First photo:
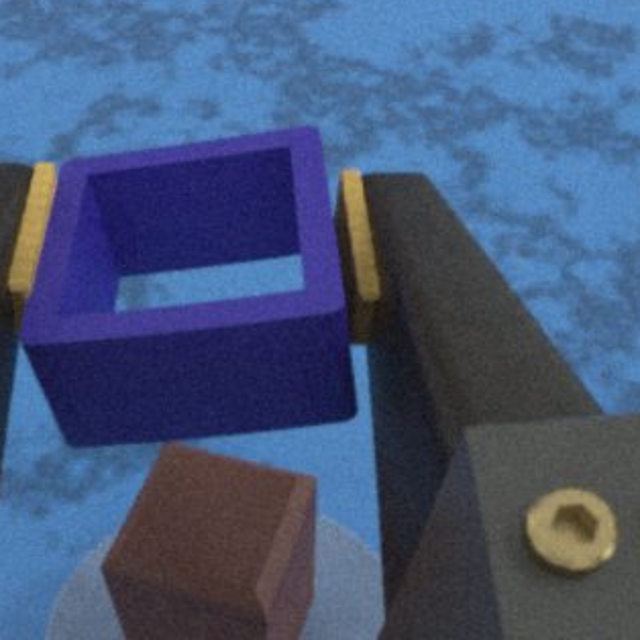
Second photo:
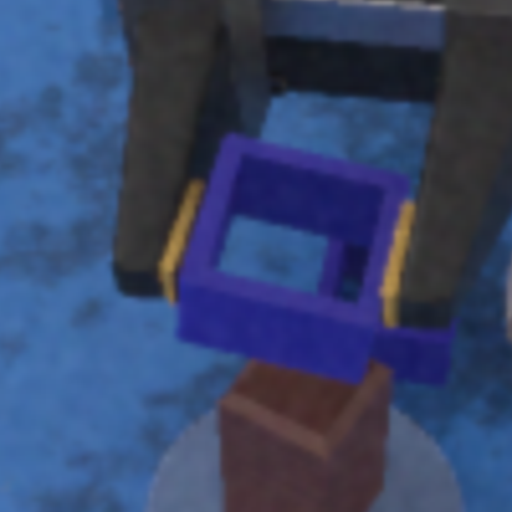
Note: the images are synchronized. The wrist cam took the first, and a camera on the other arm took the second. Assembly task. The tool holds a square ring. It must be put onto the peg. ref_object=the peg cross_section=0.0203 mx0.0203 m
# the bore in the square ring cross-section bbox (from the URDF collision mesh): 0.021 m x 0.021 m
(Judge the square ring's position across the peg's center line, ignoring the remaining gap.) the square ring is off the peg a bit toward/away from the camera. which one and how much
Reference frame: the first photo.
away, 4 mm
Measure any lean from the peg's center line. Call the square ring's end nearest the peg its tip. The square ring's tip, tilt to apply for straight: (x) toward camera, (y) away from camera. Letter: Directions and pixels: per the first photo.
y
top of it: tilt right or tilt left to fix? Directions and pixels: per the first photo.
right
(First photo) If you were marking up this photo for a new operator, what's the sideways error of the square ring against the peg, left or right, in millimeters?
Right, 2 mm
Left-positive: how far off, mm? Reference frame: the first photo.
-2 mm
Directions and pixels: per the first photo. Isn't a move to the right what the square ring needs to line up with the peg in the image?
No
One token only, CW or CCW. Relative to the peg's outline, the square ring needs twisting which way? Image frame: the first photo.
CW
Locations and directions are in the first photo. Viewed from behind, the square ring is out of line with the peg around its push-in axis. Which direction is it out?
Counterclockwise
